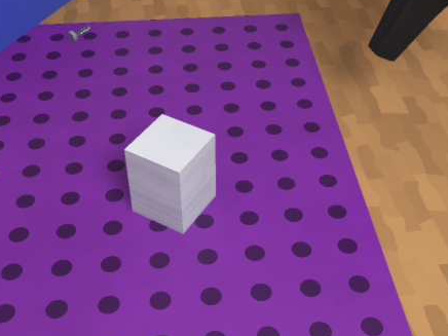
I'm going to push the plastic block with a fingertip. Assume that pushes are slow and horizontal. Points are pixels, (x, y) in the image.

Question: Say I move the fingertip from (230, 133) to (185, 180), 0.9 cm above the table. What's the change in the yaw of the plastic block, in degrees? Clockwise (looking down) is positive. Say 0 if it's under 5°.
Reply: 0
